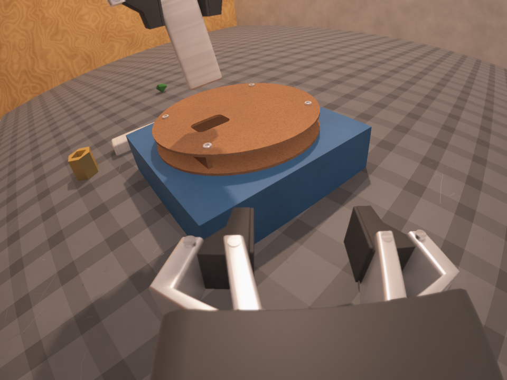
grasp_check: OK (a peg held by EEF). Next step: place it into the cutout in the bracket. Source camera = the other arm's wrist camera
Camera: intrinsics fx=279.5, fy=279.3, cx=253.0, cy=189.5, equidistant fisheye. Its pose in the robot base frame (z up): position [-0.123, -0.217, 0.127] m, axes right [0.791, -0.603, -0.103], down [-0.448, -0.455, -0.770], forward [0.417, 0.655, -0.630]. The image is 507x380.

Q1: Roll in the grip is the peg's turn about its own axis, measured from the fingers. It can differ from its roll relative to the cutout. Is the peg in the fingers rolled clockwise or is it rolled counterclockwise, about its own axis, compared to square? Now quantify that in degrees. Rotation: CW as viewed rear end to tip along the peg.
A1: Clockwise, 11°
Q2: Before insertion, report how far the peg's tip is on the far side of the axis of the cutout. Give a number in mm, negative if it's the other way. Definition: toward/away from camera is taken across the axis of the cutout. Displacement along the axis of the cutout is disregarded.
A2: 0.8
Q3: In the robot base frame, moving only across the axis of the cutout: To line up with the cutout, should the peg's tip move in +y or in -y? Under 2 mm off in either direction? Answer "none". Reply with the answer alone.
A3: none
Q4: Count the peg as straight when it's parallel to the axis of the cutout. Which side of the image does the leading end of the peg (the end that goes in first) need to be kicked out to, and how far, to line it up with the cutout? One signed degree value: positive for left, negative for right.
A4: 8°
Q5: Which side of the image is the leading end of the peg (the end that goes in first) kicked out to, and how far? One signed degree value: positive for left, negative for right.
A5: -8°
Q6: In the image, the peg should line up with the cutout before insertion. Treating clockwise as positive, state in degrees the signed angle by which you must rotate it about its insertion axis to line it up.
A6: -22°
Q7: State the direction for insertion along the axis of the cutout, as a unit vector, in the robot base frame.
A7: [0.00, 0.00, -1.00]
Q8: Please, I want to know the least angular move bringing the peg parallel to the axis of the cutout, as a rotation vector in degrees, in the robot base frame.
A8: [0, 9, 0]
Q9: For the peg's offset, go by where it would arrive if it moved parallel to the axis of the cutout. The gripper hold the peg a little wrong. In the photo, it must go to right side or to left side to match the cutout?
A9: Left side
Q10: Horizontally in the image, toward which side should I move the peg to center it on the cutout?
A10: The left.
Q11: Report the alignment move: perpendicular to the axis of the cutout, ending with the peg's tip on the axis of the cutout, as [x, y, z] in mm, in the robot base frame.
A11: [-2.0, 0.1, 0.0]
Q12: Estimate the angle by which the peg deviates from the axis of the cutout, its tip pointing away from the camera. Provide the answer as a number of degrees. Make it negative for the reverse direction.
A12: 4
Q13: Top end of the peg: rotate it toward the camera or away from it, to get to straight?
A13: Away
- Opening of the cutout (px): (210, 122)
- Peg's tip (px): (205, 81)
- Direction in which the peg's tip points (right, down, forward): [0.23, 0.68, 0.69]
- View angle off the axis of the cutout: 66°
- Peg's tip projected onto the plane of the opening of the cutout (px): (212, 121)
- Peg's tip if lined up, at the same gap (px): (202, 82)
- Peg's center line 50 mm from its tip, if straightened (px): (191, 3)
